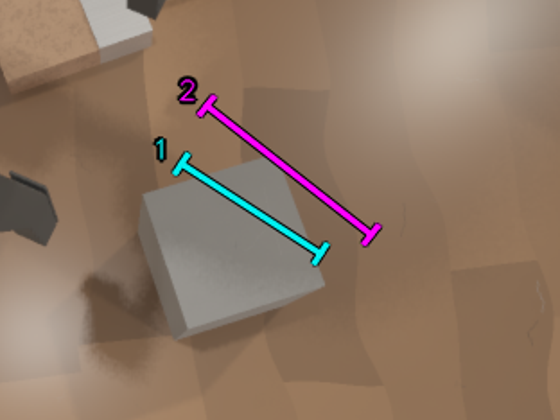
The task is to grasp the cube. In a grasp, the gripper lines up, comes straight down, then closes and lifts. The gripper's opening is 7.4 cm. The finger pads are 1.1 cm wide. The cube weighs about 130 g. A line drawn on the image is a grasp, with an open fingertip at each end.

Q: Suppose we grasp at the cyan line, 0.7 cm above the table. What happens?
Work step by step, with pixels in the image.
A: Open fingertips: (181, 163) and (320, 253)
Way in: clear.
The fingers overlap it by 4.5 cm from their tips.
They meet a corner or a slope.
That's too steep for friction to hold.
Answer: It slips out as the fingers close.
